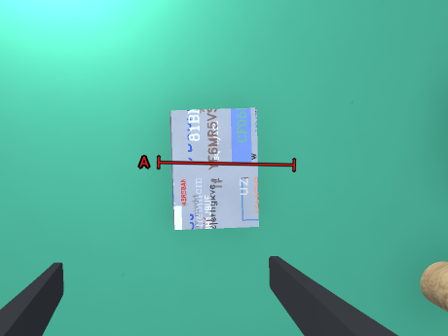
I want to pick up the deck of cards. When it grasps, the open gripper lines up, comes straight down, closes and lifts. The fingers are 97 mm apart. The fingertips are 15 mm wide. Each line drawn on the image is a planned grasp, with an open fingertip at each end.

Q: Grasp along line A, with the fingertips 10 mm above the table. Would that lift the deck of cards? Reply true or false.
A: true
